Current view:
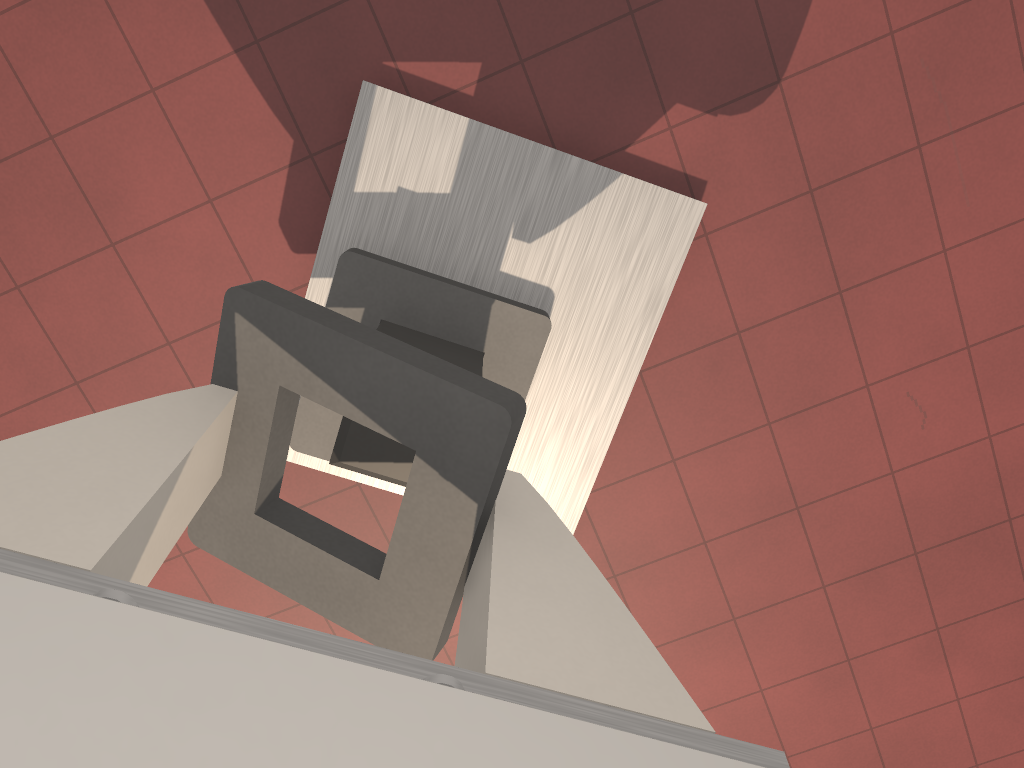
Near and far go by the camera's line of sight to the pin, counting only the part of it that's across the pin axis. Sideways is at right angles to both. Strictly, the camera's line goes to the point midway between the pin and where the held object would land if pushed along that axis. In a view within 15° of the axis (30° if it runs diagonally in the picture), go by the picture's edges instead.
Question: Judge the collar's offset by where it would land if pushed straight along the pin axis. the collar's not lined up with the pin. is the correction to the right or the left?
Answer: to the right
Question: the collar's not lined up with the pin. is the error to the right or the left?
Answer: to the left
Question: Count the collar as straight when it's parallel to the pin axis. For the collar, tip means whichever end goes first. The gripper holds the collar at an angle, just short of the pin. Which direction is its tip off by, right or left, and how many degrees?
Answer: Right, 20 degrees
